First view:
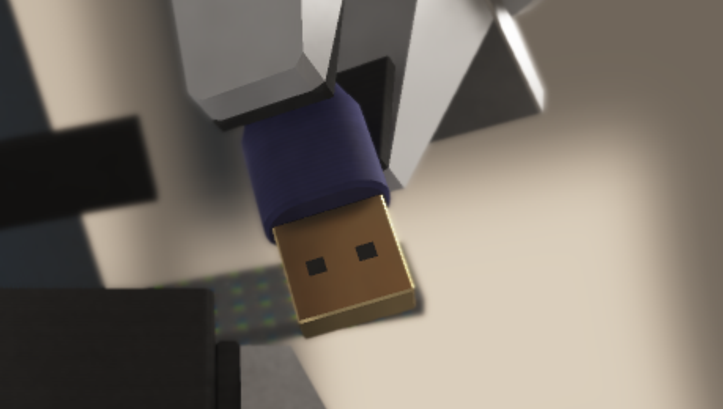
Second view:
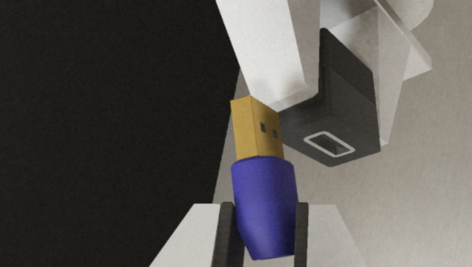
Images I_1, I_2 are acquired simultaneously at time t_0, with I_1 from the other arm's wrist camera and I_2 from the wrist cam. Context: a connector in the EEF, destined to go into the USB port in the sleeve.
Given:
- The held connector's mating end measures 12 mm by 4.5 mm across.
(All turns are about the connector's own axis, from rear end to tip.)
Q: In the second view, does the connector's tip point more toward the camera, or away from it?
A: away
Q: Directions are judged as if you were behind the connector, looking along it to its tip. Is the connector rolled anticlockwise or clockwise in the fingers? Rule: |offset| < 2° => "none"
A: anticlockwise
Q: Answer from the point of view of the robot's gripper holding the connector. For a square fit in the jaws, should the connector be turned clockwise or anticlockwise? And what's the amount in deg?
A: clockwise, 19°
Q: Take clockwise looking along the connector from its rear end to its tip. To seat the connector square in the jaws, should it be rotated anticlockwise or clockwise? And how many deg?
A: clockwise, 19°
